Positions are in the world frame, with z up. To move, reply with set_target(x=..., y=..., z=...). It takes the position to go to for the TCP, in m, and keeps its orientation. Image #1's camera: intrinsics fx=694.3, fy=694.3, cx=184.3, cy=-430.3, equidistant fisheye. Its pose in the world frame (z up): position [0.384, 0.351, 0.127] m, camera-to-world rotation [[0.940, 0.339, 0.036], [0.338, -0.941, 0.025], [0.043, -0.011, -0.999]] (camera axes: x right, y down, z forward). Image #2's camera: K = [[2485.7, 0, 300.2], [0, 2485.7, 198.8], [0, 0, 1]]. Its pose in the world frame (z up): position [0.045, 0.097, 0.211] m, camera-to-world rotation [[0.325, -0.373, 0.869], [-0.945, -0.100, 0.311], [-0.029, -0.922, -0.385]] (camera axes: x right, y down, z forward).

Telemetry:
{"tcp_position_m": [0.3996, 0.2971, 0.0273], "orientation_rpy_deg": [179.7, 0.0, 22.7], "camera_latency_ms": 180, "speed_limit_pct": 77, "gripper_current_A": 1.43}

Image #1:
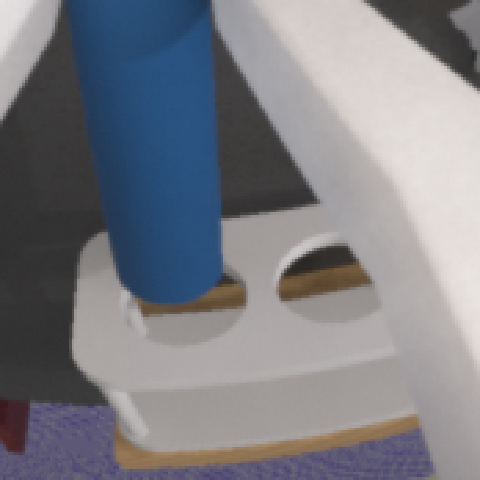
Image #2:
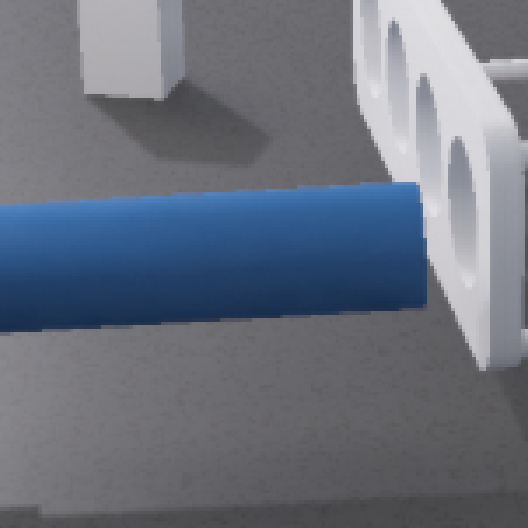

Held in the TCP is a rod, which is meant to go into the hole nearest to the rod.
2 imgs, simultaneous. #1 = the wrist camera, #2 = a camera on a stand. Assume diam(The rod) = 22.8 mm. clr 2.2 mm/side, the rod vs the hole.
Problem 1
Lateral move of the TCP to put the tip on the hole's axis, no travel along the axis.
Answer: set_target(x=0.4012, y=0.2979, z=0.0323)
